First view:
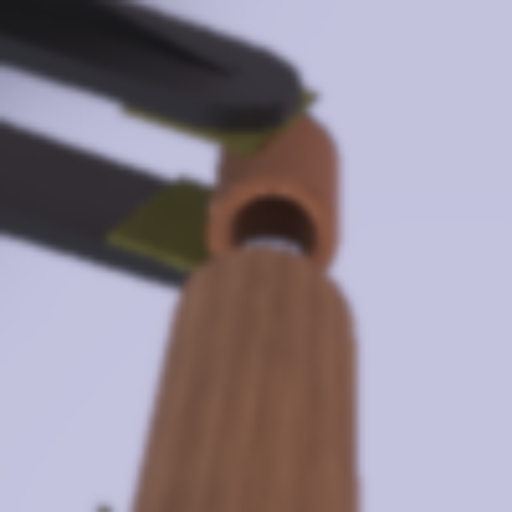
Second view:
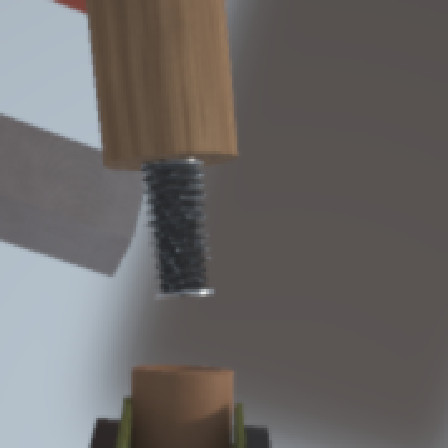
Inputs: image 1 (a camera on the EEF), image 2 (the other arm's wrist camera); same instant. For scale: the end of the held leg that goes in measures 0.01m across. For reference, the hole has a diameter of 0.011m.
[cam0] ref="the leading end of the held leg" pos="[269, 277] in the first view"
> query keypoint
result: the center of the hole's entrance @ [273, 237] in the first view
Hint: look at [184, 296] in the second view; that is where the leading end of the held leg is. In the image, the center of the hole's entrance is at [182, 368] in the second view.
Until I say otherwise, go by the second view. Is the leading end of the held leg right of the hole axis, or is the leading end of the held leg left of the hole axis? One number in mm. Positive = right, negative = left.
0
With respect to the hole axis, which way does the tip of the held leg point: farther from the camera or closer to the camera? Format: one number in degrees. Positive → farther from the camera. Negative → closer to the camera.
1
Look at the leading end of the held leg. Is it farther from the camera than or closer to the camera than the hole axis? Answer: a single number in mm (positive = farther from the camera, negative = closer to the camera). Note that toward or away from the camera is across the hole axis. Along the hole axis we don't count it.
0
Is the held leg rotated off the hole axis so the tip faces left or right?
right
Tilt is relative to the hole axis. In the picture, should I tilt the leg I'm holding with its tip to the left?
Yes
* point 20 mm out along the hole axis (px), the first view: [268, 310]
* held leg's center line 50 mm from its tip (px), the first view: [253, 443]
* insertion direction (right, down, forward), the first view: [-0.05, -0.61, 0.79]
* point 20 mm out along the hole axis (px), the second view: [185, 240]
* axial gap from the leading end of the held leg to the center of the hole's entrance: 11 mm
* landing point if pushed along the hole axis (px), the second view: [182, 368]
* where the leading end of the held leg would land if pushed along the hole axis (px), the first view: [272, 236]
